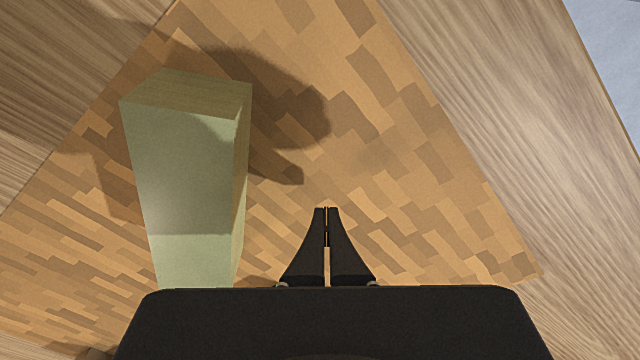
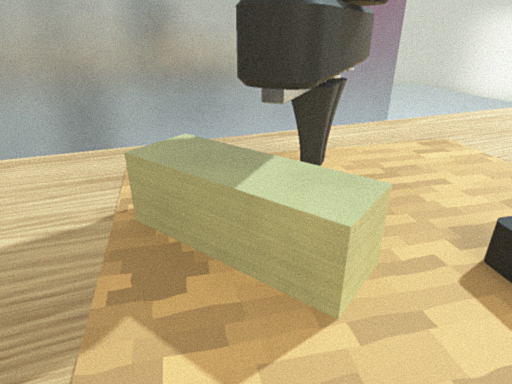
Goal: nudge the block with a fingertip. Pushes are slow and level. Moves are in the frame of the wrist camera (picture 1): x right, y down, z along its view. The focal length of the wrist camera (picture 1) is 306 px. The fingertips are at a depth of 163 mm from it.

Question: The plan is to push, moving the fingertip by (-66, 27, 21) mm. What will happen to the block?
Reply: It slides, and turns clockwise by about 20° (seen from above).

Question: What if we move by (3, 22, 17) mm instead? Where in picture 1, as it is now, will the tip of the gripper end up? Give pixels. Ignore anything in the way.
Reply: (331, 247)

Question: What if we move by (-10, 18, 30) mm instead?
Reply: (308, 237)
